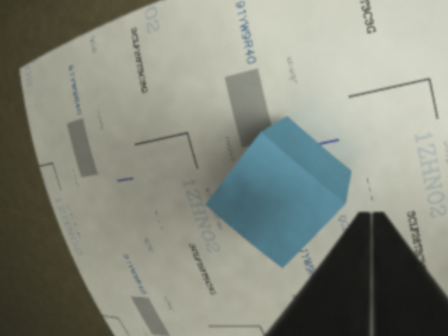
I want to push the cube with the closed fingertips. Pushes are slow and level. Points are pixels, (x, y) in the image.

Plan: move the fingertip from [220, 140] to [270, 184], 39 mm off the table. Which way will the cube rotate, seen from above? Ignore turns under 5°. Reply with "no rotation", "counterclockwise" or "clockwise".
no rotation
